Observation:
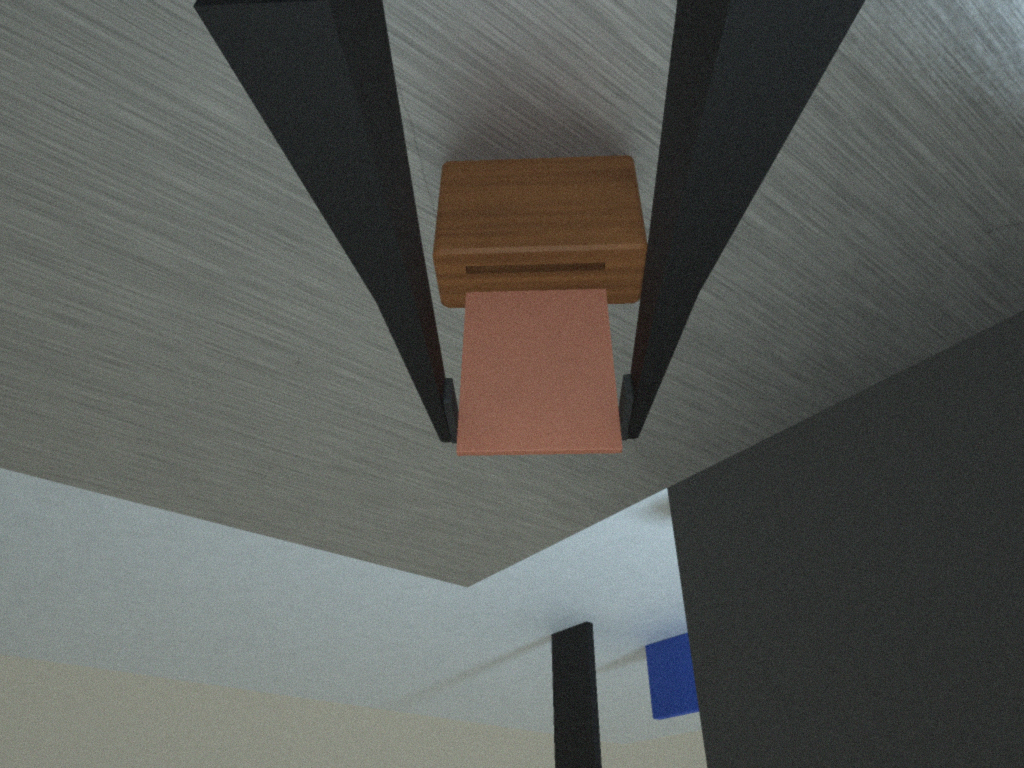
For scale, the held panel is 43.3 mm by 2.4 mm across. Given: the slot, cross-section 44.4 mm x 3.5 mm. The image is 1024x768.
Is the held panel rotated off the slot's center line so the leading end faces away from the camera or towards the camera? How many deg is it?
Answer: 0°

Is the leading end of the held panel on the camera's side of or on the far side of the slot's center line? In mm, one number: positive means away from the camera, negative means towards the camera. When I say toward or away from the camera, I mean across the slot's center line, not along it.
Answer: 0

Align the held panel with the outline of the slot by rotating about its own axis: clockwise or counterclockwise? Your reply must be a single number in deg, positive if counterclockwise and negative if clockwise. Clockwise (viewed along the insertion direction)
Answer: 0

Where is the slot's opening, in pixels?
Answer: (535, 268)

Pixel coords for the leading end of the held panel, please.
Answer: (535, 292)

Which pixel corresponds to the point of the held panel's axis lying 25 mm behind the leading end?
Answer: (537, 355)

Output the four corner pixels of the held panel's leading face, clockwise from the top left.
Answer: (466, 291), (605, 288), (605, 293), (466, 297)

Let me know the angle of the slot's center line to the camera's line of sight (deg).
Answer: 44

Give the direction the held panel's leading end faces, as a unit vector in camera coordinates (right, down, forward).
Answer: [0.01, -0.81, 0.59]

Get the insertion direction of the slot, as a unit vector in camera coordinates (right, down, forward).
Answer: [0.01, -0.81, 0.59]

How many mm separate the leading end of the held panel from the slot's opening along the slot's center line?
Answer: 10 mm

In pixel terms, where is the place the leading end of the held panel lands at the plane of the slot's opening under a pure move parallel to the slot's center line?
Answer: (535, 269)

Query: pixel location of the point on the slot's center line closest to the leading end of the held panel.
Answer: (535, 292)
